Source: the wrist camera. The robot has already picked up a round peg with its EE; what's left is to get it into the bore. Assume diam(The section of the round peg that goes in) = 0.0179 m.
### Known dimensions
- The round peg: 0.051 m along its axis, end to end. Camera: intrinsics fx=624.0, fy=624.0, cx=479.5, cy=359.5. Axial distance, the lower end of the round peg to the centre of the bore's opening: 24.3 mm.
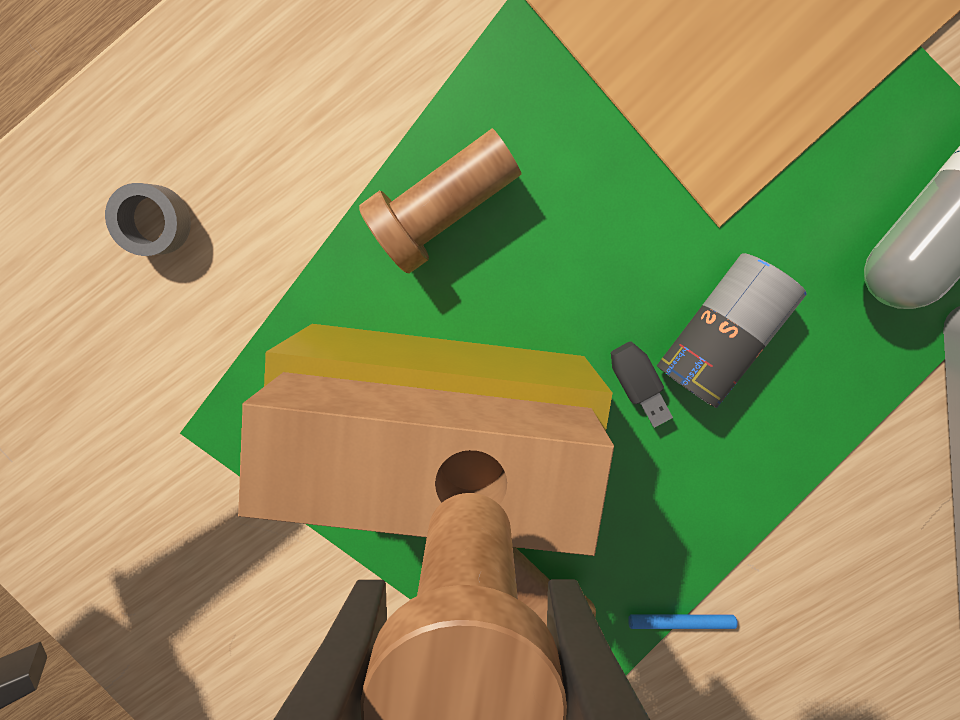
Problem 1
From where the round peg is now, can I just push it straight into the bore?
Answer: Yes. It's lined up and straight, so guide it straight in.
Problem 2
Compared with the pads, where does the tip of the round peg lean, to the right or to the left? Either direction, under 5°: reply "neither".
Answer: neither
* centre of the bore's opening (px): (471, 484)
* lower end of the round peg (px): (469, 531)
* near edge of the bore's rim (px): (472, 450)
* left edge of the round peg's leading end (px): (428, 529)
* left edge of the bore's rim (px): (435, 483)
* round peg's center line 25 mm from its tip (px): (467, 599)
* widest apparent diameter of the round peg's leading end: 82 px
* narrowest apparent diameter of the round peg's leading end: 75 px
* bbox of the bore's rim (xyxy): [435, 450, 507, 517]
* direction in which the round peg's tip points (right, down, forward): [0.00, -0.22, 0.98]
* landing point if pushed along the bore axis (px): (471, 485)
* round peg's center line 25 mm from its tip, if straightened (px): (467, 599)
